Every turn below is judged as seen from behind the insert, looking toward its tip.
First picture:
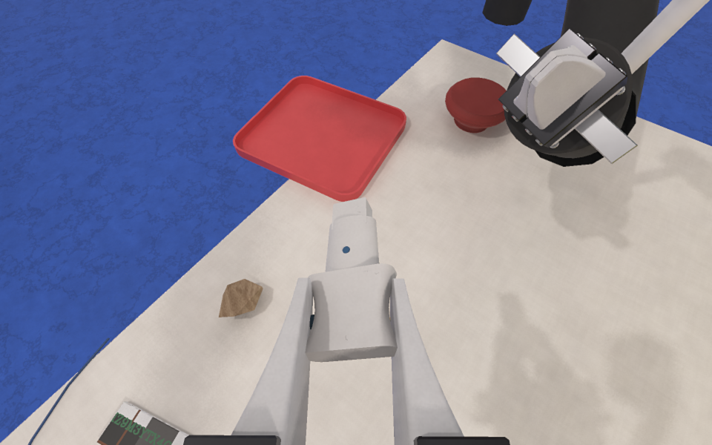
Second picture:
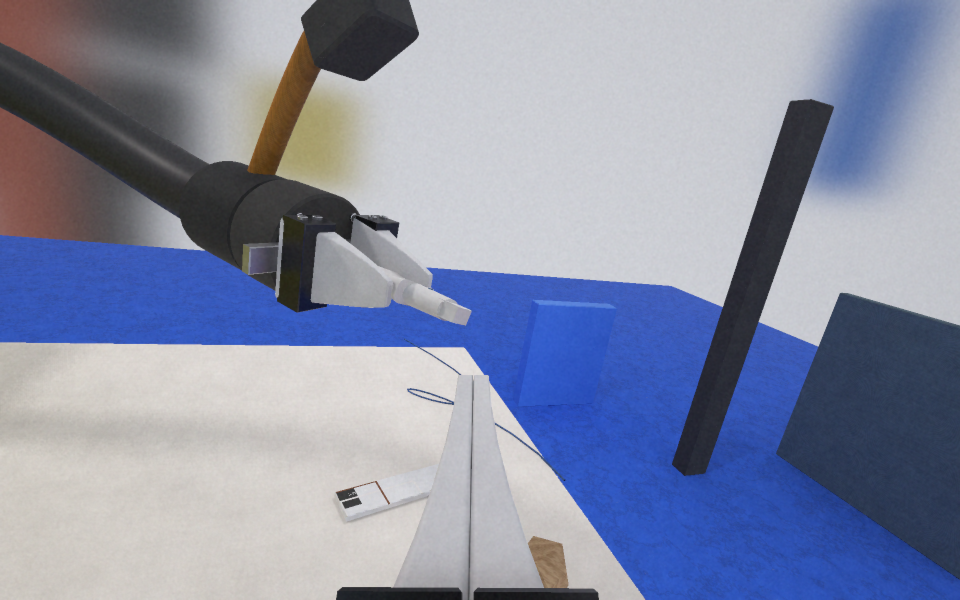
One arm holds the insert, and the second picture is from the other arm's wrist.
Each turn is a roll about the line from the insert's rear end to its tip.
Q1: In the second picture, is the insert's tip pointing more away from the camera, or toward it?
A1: toward

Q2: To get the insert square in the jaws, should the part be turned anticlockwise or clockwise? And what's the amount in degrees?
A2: 19 degrees clockwise

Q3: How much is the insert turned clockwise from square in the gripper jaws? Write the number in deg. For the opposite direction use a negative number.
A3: -19
